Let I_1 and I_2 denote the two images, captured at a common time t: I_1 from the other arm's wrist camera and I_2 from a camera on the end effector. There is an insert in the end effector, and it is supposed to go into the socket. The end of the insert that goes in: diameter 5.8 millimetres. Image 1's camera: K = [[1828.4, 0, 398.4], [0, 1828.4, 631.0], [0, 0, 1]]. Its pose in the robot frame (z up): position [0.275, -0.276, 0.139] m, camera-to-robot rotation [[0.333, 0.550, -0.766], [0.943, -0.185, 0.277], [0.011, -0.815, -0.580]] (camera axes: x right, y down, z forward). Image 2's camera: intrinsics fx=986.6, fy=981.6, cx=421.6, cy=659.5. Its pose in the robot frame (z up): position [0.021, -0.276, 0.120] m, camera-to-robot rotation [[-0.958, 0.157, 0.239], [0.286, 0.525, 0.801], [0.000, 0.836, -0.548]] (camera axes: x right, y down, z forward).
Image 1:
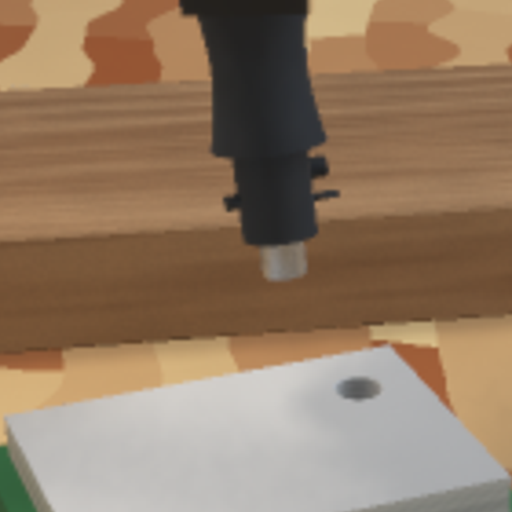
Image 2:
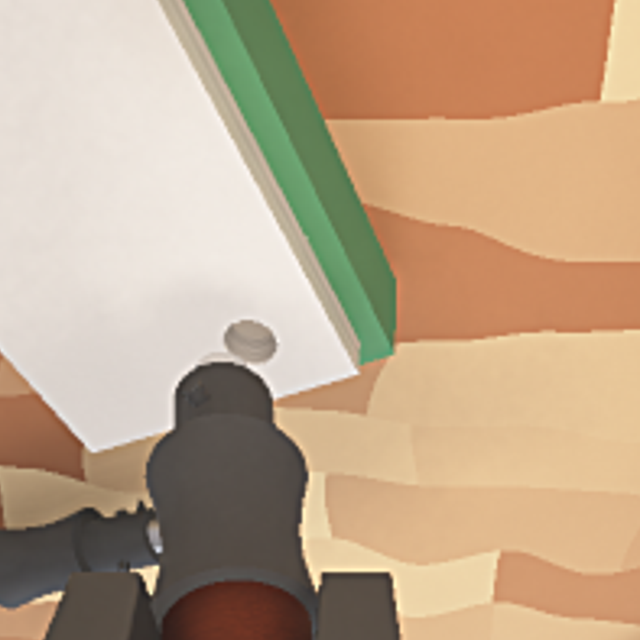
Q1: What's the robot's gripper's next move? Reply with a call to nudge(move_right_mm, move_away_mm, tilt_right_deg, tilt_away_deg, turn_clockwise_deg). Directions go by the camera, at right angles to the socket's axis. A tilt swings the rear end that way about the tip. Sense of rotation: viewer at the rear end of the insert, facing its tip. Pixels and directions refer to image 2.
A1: nudge(2.6, 9.2, -7, 8, 0)
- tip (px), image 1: [285, 273]
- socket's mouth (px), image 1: [358, 388]
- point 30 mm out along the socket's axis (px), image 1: [358, 177]
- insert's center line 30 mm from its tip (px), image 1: [255, 36]
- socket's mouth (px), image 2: [250, 343]
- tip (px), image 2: [221, 374]
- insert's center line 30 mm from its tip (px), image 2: [234, 581]
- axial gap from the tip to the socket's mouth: 17 mm
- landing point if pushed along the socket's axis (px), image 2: [238, 274]
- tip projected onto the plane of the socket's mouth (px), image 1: [288, 388]

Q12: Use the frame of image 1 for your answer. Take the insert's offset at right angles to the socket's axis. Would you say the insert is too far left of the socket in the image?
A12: Yes

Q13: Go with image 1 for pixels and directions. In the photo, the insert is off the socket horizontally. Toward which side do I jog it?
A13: The right side
